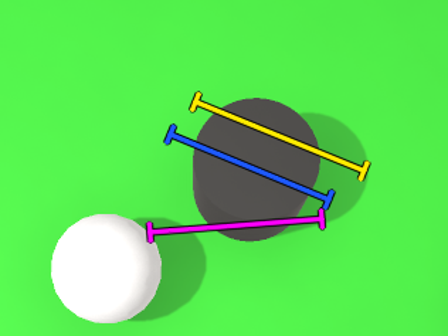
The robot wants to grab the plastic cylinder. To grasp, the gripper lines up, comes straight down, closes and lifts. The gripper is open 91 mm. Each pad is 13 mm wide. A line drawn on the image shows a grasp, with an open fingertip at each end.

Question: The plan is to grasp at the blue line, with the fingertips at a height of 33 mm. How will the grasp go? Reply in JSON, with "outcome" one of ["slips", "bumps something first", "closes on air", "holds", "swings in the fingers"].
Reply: {"outcome": "holds"}
